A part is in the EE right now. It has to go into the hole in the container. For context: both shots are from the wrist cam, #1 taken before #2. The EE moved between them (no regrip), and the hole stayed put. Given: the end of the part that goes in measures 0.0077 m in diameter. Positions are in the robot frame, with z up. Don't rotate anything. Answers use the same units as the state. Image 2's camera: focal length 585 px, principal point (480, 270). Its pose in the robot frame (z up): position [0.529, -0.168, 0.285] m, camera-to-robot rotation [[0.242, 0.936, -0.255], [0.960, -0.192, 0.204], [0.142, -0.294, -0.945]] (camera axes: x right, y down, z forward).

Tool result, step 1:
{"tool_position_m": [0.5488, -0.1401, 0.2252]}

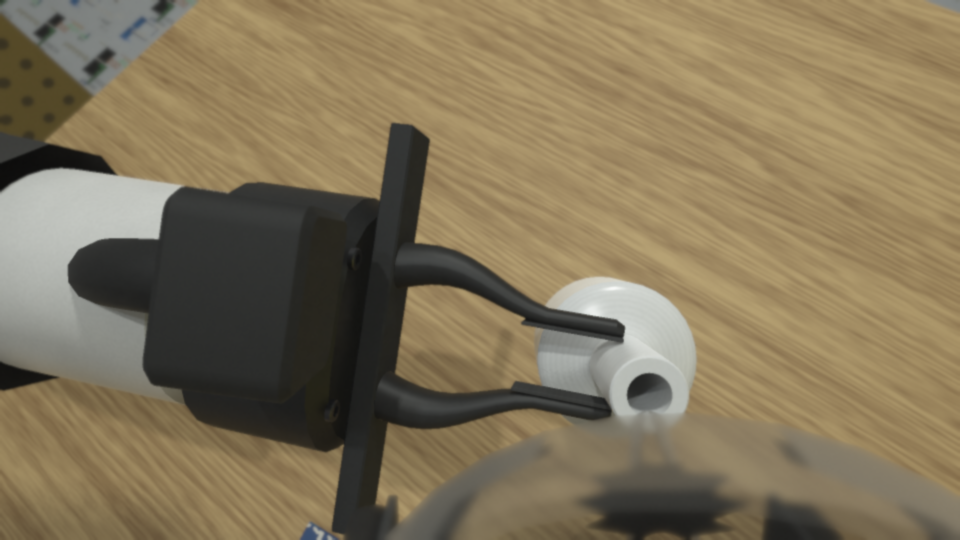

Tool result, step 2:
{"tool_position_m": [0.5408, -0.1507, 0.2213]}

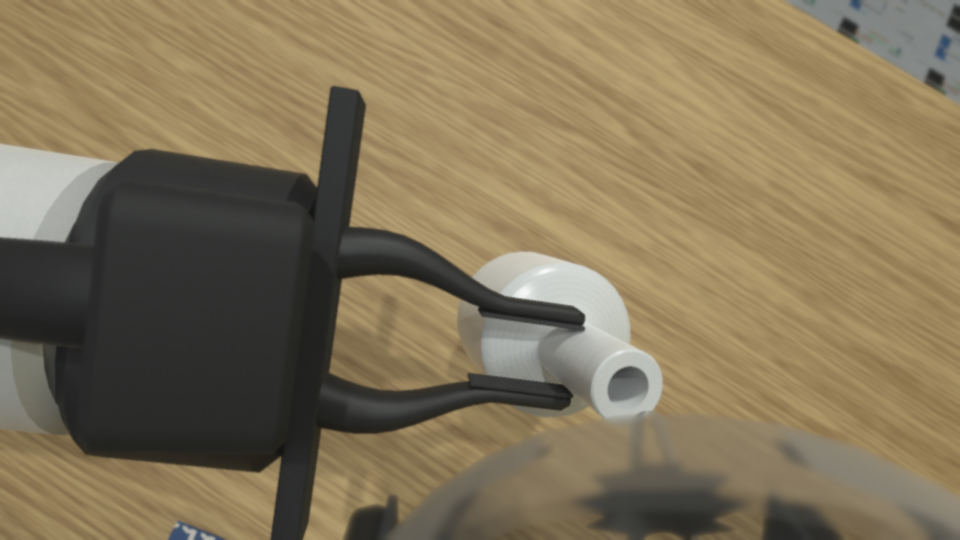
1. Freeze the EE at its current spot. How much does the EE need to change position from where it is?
[0.0000, 0.0000, 0.0000]
